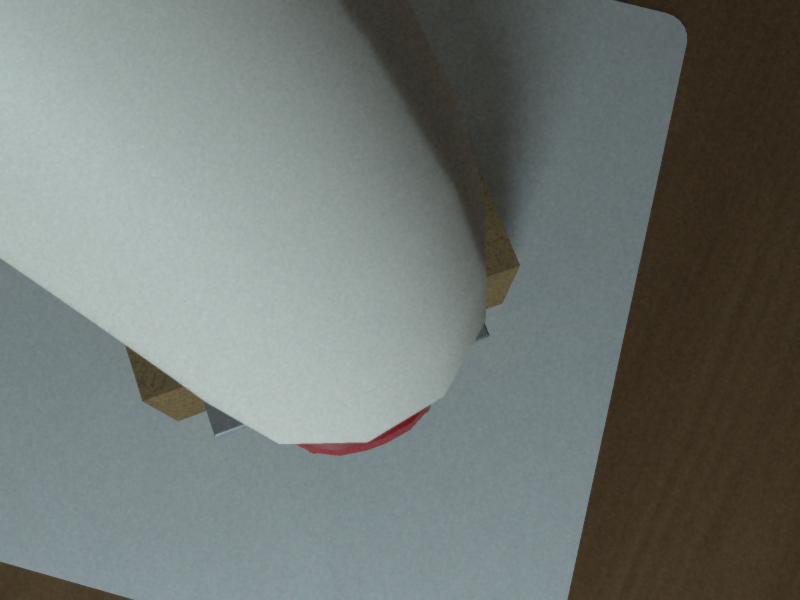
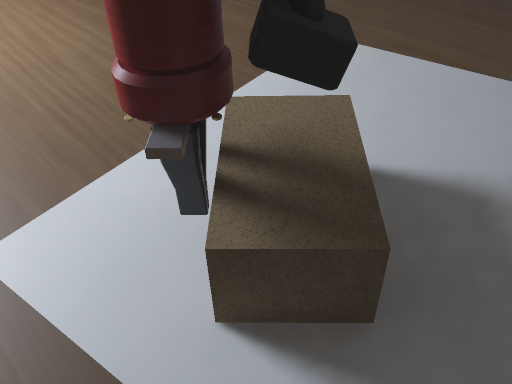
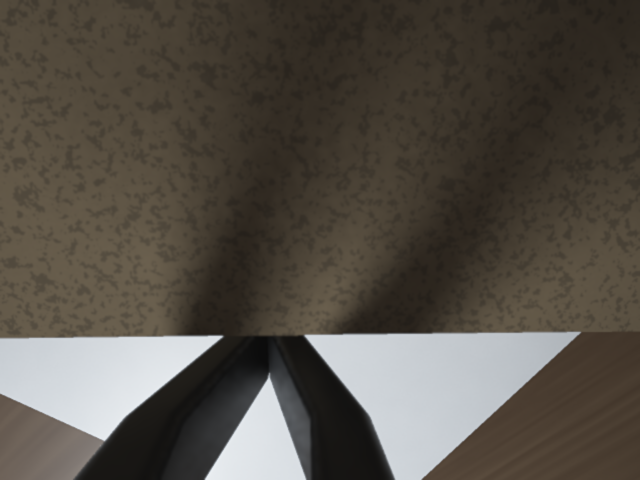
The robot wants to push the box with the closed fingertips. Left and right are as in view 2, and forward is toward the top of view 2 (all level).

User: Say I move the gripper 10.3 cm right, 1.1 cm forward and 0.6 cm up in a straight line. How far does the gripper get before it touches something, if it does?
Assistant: About 0.9 cm
